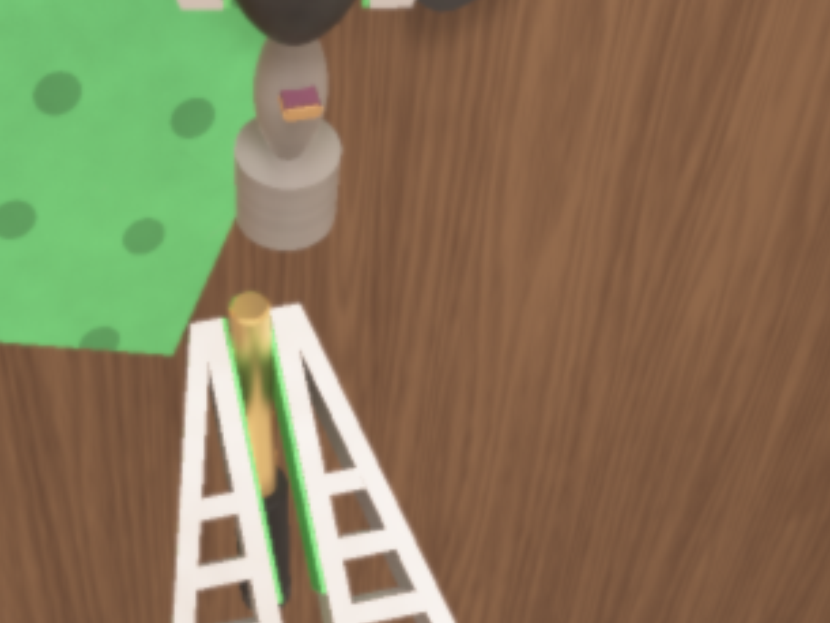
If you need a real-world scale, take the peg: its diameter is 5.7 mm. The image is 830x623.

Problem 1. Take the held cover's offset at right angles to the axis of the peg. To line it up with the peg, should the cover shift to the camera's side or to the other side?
the camera's side
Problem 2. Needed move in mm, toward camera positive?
9.0 mm
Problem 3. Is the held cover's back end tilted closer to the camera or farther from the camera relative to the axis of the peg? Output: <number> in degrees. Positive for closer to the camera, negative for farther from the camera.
0
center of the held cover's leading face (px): (285, 212)
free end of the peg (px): (249, 306)
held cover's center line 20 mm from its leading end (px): (289, 108)
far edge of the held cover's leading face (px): (283, 174)
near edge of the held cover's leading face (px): (286, 251)
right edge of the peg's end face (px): (266, 305)
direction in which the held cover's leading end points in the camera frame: [-0.01, 0.56, 0.83]
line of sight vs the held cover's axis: 39°
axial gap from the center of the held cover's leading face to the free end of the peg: 0.90 cm
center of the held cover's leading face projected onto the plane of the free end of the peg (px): (285, 252)
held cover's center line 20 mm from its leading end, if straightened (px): (283, 108)
